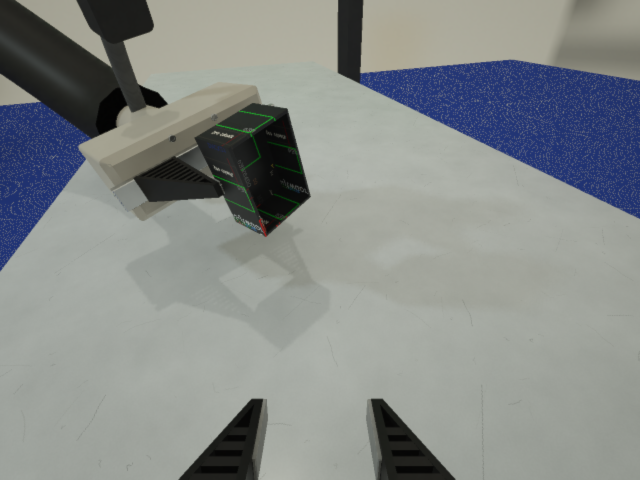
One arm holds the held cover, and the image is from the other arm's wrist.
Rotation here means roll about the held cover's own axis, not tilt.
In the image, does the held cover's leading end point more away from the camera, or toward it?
Toward
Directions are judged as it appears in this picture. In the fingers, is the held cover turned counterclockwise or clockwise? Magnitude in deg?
1° counterclockwise
